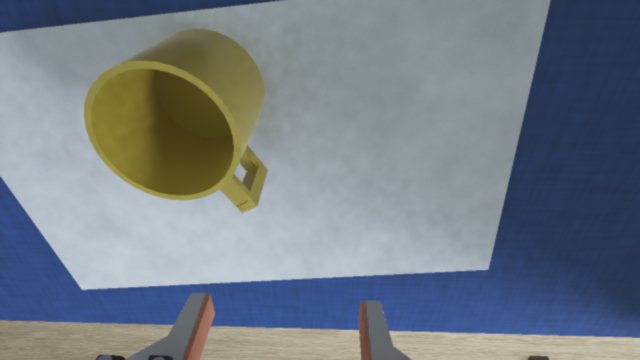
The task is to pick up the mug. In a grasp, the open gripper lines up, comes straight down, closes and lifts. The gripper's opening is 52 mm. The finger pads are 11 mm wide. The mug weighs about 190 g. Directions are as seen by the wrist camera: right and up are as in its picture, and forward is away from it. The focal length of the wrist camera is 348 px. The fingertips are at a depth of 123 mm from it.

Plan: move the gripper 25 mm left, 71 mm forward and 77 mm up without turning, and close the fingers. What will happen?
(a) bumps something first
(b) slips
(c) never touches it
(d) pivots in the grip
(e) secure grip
e

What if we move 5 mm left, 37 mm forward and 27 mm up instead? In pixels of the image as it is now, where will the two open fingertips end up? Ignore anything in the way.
(226, 215) and (338, 220)

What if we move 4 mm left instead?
(202, 303) and (348, 310)

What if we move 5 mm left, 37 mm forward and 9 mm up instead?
(226, 255) and (339, 260)
